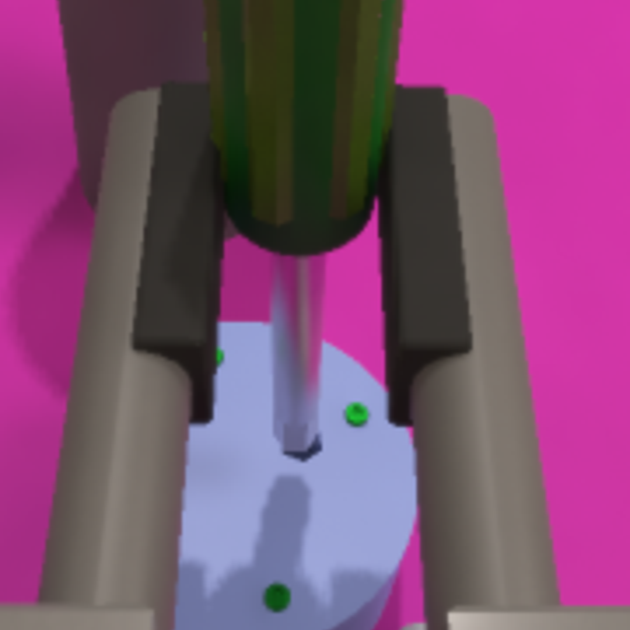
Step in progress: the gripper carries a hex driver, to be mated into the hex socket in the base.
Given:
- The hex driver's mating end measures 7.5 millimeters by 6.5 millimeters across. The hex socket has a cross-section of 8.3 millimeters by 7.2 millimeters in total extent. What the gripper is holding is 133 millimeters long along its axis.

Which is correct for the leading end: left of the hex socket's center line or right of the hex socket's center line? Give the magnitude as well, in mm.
left, 1.2 mm

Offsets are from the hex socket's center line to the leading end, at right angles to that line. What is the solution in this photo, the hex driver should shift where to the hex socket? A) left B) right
B

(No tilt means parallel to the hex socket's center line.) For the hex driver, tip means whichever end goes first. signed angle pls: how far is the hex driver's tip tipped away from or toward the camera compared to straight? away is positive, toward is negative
+2°

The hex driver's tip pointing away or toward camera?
away

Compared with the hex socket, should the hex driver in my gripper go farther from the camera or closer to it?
It should go farther from the camera.

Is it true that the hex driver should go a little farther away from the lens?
Yes

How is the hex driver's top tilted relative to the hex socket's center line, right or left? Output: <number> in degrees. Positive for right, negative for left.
-4

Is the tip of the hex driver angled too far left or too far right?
Too far right

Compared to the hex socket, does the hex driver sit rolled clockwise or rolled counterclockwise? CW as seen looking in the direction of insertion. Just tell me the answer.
counterclockwise

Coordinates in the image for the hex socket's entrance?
(300, 441)

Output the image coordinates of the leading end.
(295, 434)

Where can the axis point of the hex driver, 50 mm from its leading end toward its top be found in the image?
(298, 258)

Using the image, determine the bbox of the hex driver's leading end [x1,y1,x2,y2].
[277, 419, 313, 449]

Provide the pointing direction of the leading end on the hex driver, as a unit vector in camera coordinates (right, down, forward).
[-0.03, 0.64, 0.77]

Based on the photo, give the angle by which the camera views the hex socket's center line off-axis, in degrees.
29 degrees

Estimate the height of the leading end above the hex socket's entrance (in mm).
12.7 mm

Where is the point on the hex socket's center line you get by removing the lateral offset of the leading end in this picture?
(307, 405)

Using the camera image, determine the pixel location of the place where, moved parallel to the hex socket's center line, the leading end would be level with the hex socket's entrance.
(289, 469)
